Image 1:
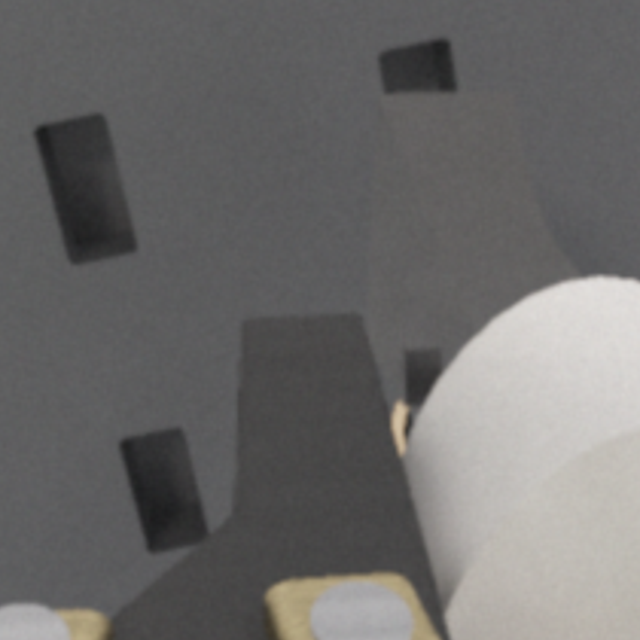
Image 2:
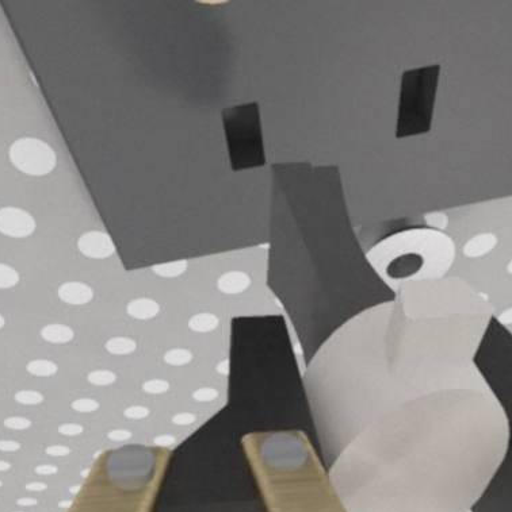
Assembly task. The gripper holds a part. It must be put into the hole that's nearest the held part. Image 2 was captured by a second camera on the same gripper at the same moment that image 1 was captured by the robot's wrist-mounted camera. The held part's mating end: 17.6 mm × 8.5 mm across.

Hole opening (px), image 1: [424, 117]
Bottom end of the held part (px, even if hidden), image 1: [414, 176]
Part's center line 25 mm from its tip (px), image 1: [461, 290]
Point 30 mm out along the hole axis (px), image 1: [481, 168]
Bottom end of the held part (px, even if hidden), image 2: [286, 198]
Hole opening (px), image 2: [244, 138]
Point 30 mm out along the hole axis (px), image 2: [262, 220]
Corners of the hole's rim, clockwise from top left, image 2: [220, 109], [258, 101], [266, 165], [232, 171]
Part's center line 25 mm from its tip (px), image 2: [314, 265]
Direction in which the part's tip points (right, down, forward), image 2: [-0.14, -0.67, 0.73]
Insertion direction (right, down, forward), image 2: [-0.12, -0.80, 0.59]
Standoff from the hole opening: 25.3 mm
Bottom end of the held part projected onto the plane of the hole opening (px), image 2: [268, 131]
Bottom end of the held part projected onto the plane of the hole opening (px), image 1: [377, 132]
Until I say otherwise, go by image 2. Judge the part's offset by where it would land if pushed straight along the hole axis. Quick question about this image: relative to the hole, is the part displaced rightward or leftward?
It's displaced rightward.
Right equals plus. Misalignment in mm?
6.1 mm
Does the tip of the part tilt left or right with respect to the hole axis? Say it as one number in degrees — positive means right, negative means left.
-4
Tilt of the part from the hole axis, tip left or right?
Left
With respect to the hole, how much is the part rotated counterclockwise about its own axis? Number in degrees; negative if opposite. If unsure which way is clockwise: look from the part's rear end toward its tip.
-11
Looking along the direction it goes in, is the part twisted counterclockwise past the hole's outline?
No.
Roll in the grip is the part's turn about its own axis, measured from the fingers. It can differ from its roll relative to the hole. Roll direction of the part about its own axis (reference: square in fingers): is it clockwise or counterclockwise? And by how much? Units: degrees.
0°
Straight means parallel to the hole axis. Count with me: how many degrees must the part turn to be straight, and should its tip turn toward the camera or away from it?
10 degrees, toward the camera.
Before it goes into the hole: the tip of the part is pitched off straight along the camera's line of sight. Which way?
Away from the lens
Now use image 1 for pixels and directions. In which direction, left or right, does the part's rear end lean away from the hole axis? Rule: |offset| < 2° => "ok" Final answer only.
ok
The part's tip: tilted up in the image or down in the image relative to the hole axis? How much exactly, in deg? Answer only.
Up, 11°
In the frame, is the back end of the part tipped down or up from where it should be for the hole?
down
